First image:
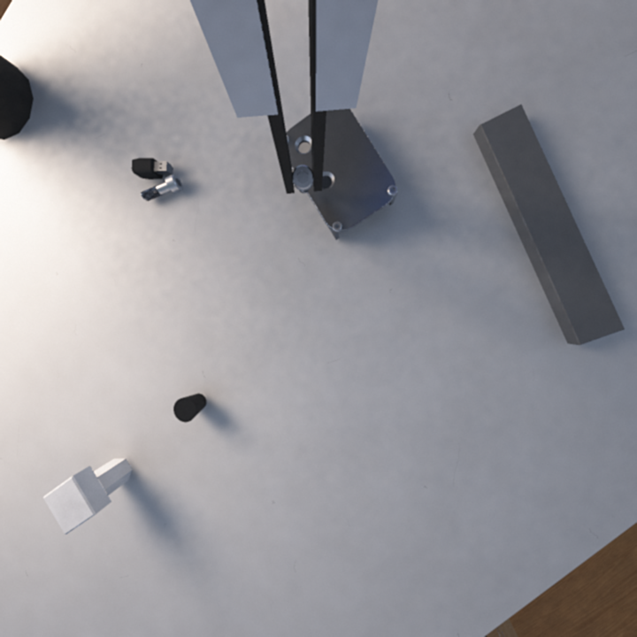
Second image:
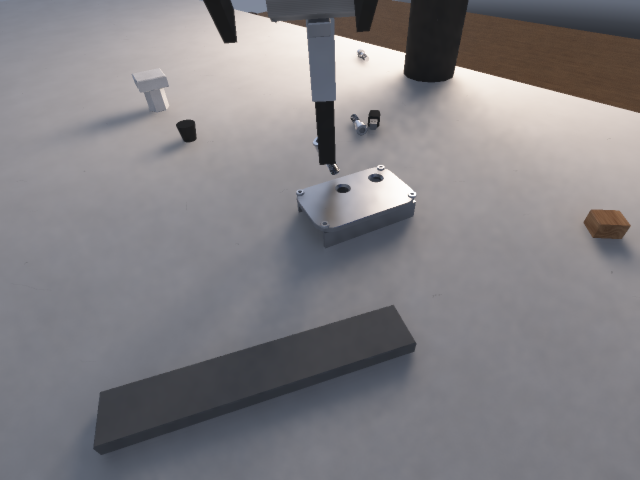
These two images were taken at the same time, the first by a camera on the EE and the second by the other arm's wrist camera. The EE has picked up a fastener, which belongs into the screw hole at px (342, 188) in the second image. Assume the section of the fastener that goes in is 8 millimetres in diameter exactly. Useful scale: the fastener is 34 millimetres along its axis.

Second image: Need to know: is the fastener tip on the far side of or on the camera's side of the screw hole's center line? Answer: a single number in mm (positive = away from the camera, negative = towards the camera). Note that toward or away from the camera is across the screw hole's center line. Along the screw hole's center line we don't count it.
+15

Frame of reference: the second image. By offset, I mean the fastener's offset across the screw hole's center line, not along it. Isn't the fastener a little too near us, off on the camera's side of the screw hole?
No

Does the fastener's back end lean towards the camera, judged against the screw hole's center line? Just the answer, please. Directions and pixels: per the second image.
yes
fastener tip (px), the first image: (303, 187)
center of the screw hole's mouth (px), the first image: (325, 180)
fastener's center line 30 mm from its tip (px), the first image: (303, 178)
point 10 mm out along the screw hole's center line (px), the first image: (324, 172)
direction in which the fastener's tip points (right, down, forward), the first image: [-0.04, -0.36, 0.93]
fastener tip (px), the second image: (335, 171)
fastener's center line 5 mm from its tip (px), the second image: (333, 167)
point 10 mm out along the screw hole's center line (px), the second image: (342, 177)
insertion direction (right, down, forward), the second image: [0.04, 0.73, 0.68]
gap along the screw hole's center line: 6 mm
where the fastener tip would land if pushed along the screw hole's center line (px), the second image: (335, 178)
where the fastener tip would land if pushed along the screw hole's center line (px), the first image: (305, 191)

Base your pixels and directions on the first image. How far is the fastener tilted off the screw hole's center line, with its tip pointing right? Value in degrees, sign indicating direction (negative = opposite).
-4

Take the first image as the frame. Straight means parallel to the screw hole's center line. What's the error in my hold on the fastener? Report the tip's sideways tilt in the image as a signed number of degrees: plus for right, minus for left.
-4°
